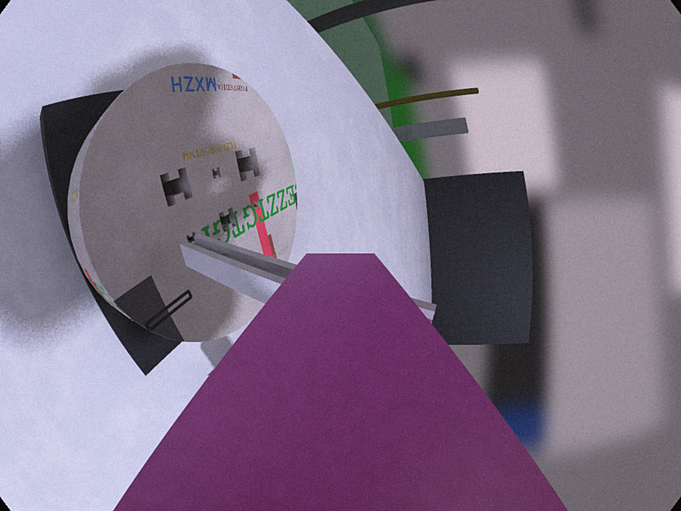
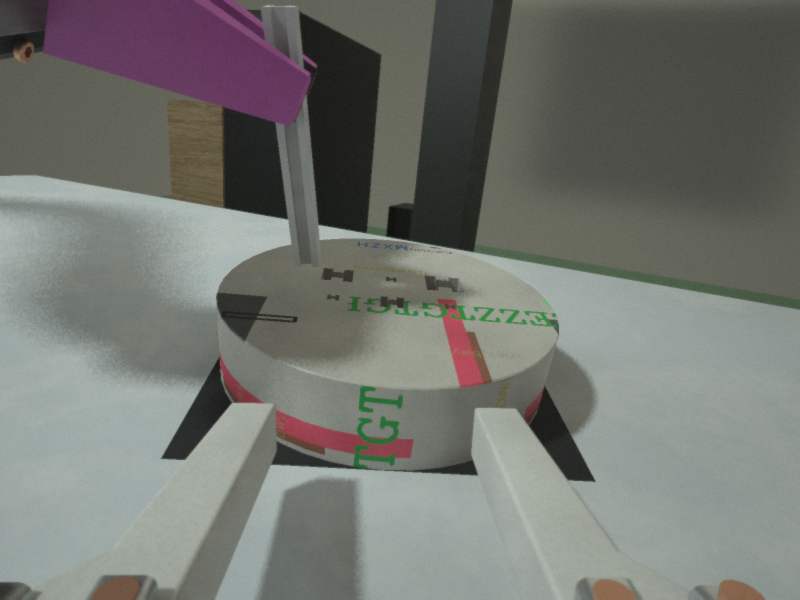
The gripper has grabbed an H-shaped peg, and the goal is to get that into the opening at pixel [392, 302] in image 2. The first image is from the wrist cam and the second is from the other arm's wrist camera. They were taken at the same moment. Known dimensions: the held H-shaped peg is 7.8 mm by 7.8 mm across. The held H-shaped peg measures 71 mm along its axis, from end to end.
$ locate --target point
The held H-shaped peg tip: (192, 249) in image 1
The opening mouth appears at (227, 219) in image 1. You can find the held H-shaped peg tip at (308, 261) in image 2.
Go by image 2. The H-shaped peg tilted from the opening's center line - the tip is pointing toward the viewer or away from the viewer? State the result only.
Away

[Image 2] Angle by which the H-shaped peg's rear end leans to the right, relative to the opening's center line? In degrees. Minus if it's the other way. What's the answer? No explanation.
-6
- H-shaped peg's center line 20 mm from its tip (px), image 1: (230, 265)
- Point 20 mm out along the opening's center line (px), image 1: (263, 218)
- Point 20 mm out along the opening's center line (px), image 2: (398, 247)
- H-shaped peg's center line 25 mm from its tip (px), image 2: (299, 187)
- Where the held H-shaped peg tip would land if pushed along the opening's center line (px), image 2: (307, 294)
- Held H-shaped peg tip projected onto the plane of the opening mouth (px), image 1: (173, 248)

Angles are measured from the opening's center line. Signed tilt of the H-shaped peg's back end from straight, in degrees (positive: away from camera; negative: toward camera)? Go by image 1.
-2°
